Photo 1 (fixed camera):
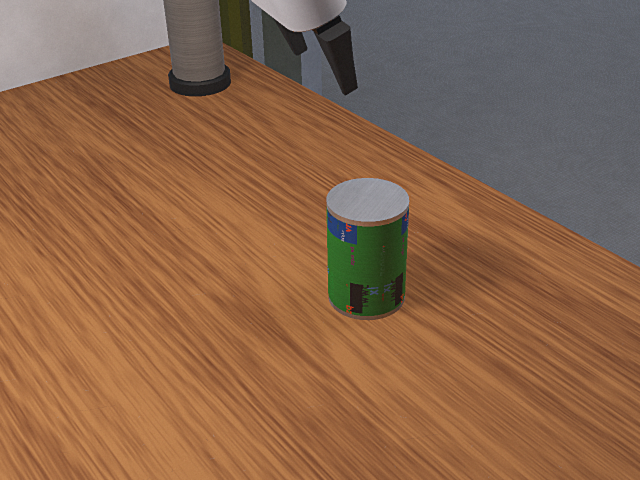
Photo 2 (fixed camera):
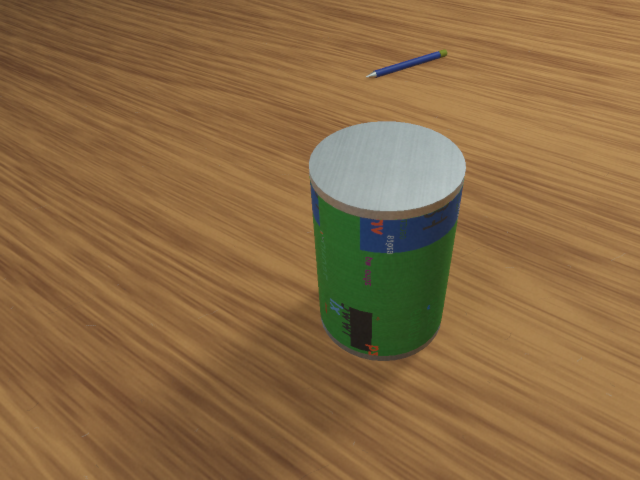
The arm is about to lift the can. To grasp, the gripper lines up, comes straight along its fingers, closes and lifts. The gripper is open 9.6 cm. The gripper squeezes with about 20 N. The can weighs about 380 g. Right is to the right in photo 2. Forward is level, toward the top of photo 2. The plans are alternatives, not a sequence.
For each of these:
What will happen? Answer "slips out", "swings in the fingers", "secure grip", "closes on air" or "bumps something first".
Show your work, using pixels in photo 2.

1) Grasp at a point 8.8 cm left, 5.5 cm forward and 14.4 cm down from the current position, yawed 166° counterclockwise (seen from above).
Open fingertips: (287, 215) and (374, 327)
Their height above the table: 5.5 cm
Way in: clear.
The fingers overlap it by 2.8 cm from their tips.
They meet a corner or a slope.
That's too steep for friction to hold.
Answer: slips out

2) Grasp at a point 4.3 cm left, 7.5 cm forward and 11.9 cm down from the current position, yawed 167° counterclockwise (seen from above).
Open fingertips: (361, 157) and (469, 257)
Their height above the table: 7.9 cm
Way in: clear.
The fingers overlap it by 3.5 cm from their tips.
Width at the pads: 7.3 cm
Once gripped, the pads press on it head-on.
Weight: about 380 g
Center of mass: (382, 245)
The pads can hold that.
Answer: secure grip

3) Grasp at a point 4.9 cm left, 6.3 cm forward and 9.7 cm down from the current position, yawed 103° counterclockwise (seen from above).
Open fingertips: (348, 239) and (446, 135)
Their height above the table: 10.2 cm
Way in: clear.
The fingers overlap it by 1.1 cm from their tips.
Width at the pads: 7.3 cm
Once gripped, the pads press on it head-on.
Weight: about 380 g
Center of mass: (382, 245)
The pads can hold that.
Answer: secure grip

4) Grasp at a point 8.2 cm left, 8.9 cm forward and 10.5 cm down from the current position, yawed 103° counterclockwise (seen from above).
Open fingertips: (277, 216) and (380, 125)
Their height above the table: 9.4 cm
Way in: clear.
The fingers overlap it by 1.7 cm from their tips.
They meet a corner or a slope.
That's too steep for friction to hold.
Answer: slips out

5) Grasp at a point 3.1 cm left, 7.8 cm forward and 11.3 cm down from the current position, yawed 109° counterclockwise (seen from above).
Open fingertips: (395, 245) and (461, 142)
Their height above the table: 8.5 cm
Way in: a finger hits the can at (366, 196).
Answer: bumps something first

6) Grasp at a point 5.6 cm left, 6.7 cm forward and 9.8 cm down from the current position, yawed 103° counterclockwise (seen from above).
Open fingertips: (333, 235) and (433, 133)
Their height above the table: 10.0 cm
Way in: clear.
The fingers overlap it by 1.3 cm from their tips.
Width at the pads: 7.3 cm
Once gripped, the pads press on it head-on.
Weight: about 380 g
Center of mass: (382, 245)
The pads can hold that.
Answer: secure grip

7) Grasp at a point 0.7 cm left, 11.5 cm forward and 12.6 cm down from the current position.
Open fingertips: (401, 135) and (536, 202)
Their height above the table: 7.2 cm
Way in: clear.
Between the pads: nothing. They close 2.7 cm to the side of it.
Answer: closes on air

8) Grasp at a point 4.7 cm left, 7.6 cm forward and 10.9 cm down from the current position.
Open fingertips: (338, 149) and (480, 229)
Their height above the table: 8.9 cm
Way in: clear.
The fingers overlap it by 2.5 cm from their tips.
Width at the pads: 7.1 cm
Once gripped, the pads press on it about 10° from head-on.
Weight: about 380 g
Center of mass: (382, 245)
The pads can hold that.
Answer: secure grip
